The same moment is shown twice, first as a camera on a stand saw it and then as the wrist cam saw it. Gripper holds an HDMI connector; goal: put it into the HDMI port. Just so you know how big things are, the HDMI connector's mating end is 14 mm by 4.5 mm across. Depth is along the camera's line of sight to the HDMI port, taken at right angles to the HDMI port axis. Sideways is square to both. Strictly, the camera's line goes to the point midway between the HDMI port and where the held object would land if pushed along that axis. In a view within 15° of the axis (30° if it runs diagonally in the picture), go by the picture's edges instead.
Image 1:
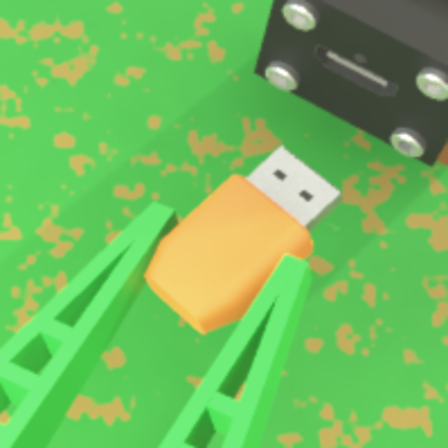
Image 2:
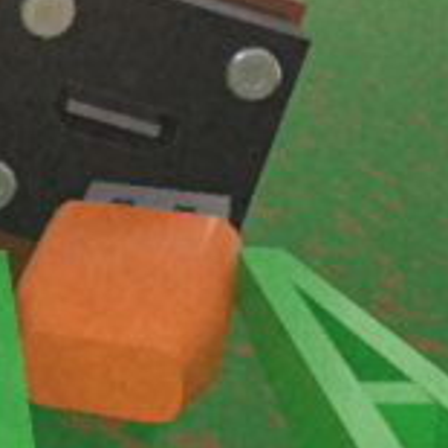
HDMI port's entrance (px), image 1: (354, 72)
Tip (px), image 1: (313, 175)
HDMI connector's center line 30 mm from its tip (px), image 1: (183, 295)
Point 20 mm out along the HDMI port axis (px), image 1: (299, 161)
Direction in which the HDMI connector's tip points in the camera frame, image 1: [0.74, -0.66, 0.13]
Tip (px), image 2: (160, 208)
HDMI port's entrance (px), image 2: (114, 120)
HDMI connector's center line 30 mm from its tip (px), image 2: (102, 363)
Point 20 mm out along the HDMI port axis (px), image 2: (139, 183)
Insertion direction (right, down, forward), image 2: [-0.02, -0.21, 0.98]
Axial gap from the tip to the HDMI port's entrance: 19.9 mm
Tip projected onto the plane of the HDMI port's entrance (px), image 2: (133, 143)
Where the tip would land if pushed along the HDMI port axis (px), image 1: (368, 86)
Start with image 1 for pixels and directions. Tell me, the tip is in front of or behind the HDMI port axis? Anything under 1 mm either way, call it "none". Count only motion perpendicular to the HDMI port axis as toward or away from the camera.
Behind
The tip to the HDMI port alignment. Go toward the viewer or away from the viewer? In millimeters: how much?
Toward, 1.6 mm
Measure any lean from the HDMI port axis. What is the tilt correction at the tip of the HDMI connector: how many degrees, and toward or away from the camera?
10.9° away from the camera
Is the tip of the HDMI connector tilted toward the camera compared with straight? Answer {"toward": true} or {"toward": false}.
{"toward": true}
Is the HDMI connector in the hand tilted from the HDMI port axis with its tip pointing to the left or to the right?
Right
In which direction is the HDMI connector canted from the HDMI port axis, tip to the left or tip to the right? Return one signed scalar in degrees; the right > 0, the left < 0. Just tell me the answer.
+14.8
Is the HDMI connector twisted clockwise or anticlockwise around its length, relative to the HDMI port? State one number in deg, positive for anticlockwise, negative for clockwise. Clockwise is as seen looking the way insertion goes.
+17.6
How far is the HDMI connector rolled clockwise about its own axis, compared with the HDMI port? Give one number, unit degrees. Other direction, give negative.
-17.6
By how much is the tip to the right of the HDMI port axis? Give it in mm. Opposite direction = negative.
+3.1
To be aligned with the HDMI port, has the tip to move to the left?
Yes
